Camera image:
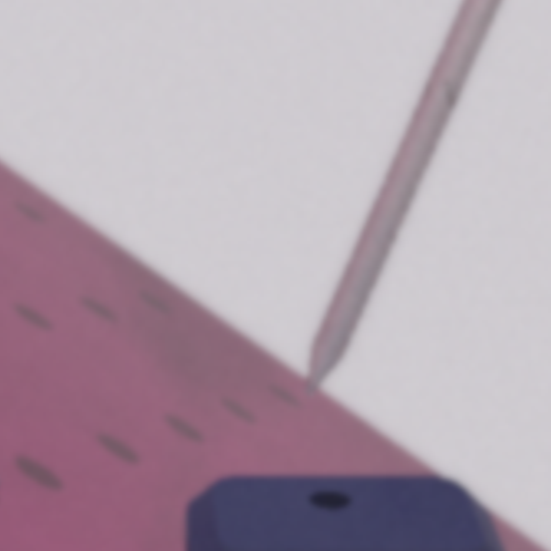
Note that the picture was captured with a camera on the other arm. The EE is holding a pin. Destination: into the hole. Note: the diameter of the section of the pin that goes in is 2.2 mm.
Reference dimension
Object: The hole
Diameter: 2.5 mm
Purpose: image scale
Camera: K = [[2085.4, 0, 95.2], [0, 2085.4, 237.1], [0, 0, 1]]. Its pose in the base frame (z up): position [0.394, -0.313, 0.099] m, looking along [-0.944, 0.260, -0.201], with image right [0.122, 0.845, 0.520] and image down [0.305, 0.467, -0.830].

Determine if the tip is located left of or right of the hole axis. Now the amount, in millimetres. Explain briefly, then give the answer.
Tip at [307, 395], hole at [329, 500]
Gap along the axis ≈ 2.3 mm
Pushed straight in, it lands at [306, 428]
Its miss has a component of 25.5 px left
Scale that way ≈ 16.59 px/mm
Offset = 25.5 / 16.59 = 1.5 mm
Answer: Left, 1.5 mm
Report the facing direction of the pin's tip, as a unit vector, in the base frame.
[-0.14, 0.22, -0.97]
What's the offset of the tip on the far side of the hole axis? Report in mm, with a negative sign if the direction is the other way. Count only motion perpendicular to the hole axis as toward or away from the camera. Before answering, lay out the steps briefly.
Tip at [307, 395], hole at [329, 500]
Gap along the axis ≈ 2.3 mm
Pushed straight in, it lands at [306, 428]
Its miss has a component of 70.5 px farther from the camera
Scale that way ≈ 6.72 px/mm
Offset = 70.5 / 6.72 = 10.5 mm
Answer: +10.5
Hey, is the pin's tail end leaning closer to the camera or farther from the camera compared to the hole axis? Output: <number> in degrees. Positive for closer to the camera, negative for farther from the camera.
+4
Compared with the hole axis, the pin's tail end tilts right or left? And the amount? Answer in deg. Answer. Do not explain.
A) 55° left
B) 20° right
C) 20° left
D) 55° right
B
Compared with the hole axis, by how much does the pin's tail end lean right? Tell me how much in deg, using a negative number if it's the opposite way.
+20
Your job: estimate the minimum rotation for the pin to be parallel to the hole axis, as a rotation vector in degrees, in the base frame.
[18, -7, -4]
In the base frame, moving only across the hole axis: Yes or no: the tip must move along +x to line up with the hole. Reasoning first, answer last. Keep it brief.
Move right ≈ 1.5 mm, along [0.24, 0.83, 0.51]
Move farther from the camera ≈ -10.5 mm, along [-0.97, 0.20, 0.12]
x: 1.5 × 0.24 + -10.5 × -0.97 = 10.5 mm
Answer: Yes
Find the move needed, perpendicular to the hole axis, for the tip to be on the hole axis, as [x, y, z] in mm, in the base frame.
[10.6, -0.8, -0.5]
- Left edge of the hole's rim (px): [308, 499]
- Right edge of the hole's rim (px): [351, 501]
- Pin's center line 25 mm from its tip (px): [466, 36]
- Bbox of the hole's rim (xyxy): [308, 491, 351, 509]
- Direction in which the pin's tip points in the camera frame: [-0.33, 0.86, 0.38]
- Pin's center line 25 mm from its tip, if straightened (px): [321, 2]
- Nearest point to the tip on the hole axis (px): [331, 464]
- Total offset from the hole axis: 10.6 mm
